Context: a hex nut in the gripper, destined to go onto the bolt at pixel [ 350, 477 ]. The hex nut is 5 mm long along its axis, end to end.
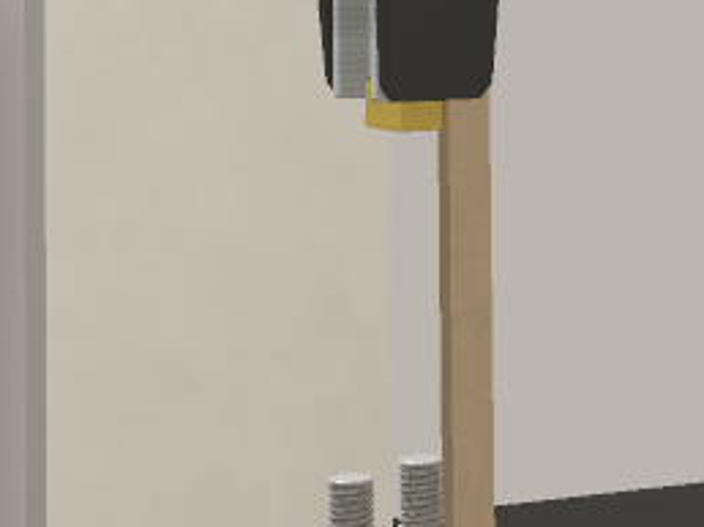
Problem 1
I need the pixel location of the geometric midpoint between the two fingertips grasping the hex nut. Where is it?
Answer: [408, 97]

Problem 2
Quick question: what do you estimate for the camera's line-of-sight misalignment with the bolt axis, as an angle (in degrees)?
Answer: 80°

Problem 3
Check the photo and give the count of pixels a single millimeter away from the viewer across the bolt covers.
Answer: 1.5

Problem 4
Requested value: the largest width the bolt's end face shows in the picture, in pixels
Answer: 47 px

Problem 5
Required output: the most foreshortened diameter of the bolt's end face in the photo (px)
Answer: 9 px

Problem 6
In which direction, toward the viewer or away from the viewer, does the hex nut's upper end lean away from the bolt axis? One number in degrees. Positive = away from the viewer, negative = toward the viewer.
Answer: -8

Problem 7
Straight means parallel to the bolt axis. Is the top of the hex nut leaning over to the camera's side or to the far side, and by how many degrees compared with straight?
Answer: To the camera's side, 8 degrees.

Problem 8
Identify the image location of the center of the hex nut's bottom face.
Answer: [404, 124]

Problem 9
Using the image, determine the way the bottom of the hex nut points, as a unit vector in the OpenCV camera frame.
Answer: [-0.05, 1.00, 0.08]

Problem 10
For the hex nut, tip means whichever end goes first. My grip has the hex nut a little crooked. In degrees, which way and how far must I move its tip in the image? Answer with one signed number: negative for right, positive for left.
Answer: -3°

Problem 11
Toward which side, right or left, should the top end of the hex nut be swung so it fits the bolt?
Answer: left

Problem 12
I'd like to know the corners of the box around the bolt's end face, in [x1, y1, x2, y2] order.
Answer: [327, 472, 374, 481]

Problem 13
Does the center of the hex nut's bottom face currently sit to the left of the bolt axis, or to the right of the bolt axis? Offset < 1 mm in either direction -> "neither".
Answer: Right

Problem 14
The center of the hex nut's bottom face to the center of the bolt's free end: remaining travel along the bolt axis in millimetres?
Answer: 43 mm

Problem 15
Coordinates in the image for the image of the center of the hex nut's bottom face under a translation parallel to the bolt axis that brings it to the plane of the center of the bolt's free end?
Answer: [408, 471]
